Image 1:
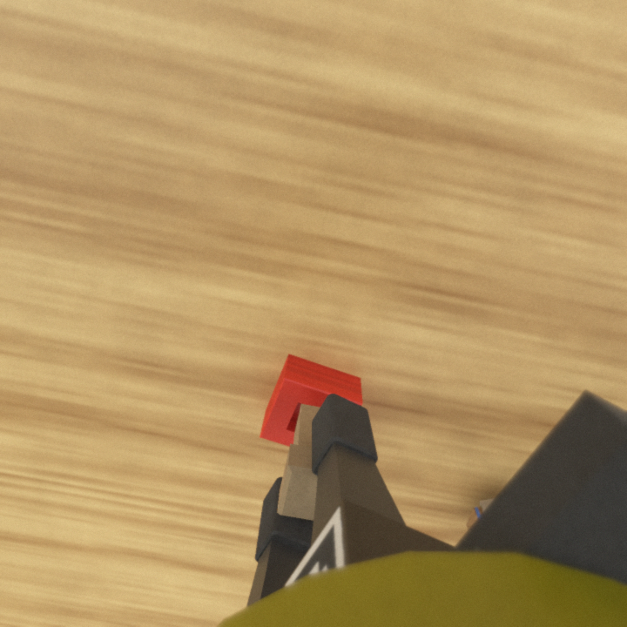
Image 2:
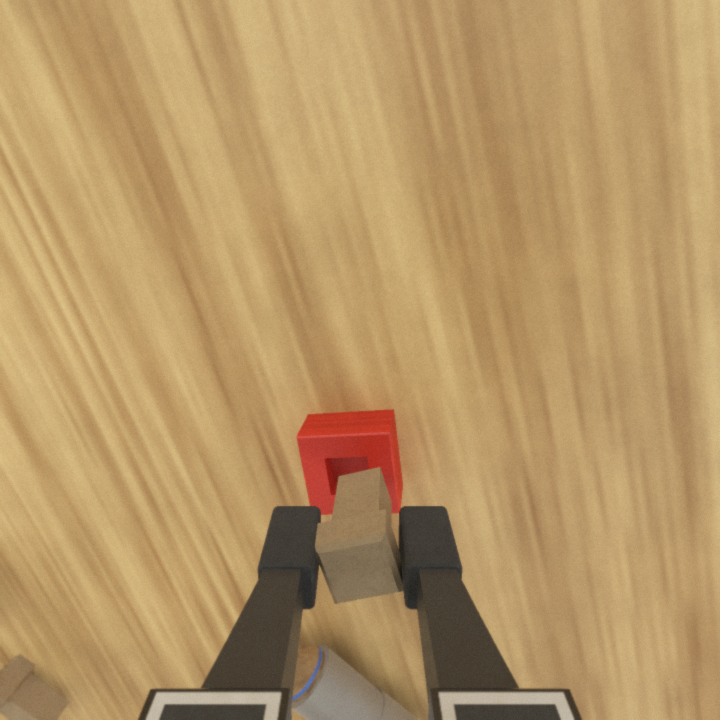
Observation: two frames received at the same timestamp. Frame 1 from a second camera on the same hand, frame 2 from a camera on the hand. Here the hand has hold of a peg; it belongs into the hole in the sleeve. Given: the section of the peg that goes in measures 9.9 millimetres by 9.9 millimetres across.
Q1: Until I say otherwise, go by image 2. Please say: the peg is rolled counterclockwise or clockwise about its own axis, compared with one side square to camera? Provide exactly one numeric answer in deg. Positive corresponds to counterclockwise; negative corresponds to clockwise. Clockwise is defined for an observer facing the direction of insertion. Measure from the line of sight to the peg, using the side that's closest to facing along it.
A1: 20
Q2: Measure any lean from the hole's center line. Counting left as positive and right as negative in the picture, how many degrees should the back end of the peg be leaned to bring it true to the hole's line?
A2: 5°
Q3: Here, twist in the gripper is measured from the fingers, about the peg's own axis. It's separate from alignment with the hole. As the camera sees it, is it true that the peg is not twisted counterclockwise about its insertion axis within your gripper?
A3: No
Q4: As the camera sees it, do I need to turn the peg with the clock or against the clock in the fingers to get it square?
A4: with
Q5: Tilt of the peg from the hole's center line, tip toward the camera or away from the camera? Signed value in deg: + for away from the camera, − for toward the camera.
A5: 2
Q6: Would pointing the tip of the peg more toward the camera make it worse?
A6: No
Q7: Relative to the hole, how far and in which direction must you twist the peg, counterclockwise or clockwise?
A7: Twist it 9° clockwise.
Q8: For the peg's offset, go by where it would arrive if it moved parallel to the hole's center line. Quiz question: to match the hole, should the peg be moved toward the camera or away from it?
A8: Away from it
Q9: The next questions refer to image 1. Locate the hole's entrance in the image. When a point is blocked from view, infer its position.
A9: (309, 421)
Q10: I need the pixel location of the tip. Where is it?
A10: (316, 422)
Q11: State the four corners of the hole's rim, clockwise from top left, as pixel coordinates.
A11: (298, 402), (333, 413), (320, 440), (285, 429)
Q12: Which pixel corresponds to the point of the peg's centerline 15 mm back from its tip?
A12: (315, 461)
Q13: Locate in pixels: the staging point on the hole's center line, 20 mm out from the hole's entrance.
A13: (304, 478)
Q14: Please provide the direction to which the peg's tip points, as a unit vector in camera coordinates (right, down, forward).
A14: [0.02, -0.38, 0.92]
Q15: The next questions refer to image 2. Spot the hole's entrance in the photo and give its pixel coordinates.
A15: (348, 476)
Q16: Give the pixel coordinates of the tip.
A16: (365, 489)
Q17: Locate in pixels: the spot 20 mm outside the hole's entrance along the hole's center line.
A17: (333, 530)
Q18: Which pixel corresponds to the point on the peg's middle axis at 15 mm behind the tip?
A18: (362, 532)
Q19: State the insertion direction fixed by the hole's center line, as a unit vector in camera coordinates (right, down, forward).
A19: [0.14, -0.35, 0.93]
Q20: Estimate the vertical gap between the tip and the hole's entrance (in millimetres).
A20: 5.1
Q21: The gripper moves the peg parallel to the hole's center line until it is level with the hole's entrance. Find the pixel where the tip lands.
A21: (368, 477)
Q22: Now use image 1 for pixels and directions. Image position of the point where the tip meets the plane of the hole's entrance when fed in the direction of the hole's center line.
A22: (316, 410)
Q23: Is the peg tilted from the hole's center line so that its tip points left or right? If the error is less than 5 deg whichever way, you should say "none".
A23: none
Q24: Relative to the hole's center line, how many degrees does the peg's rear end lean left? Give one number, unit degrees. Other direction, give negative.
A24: -1
